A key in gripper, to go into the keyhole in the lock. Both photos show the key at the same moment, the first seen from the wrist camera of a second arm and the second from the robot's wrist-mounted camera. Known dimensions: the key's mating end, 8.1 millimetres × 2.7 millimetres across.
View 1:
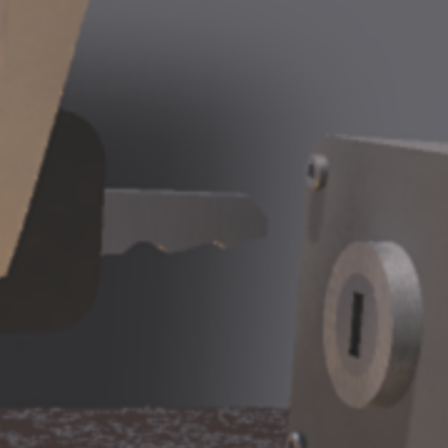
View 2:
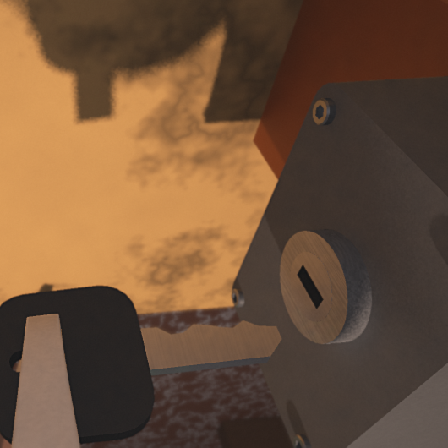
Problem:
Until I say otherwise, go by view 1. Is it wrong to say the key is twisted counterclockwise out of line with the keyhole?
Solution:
Yes

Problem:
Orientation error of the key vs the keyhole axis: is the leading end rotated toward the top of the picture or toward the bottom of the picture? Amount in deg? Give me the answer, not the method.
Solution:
up, 1°

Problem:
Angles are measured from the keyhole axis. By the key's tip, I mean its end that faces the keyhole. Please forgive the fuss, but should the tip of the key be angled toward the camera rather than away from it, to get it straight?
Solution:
Yes

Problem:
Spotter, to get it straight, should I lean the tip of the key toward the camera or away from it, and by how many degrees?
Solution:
Toward the camera, 5°

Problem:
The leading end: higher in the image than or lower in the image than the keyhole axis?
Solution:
higher

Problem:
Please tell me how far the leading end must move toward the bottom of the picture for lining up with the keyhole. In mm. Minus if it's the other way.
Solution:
12.8

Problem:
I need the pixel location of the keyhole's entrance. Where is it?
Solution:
(356, 325)

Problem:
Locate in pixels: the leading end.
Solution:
(263, 226)

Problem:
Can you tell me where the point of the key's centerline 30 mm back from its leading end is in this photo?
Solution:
(49, 220)

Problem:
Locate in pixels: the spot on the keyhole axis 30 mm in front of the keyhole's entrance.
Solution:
(147, 320)

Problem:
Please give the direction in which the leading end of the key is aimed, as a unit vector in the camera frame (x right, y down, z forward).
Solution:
[0.87, -0.08, 0.49]

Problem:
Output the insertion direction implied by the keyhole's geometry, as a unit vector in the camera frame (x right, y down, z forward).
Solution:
[0.91, -0.04, 0.41]

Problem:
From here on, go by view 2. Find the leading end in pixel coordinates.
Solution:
(277, 336)

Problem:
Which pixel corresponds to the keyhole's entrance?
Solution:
(309, 286)

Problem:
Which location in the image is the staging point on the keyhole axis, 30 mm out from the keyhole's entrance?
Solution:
(163, 297)

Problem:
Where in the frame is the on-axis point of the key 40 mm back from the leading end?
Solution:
(53, 361)

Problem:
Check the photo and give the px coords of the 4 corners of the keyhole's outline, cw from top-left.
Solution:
(303, 264), (323, 299), (316, 309), (297, 274)

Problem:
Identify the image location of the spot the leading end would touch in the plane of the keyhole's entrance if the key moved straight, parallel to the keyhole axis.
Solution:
(349, 330)

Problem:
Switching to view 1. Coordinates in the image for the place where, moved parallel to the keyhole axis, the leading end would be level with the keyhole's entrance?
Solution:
(353, 230)
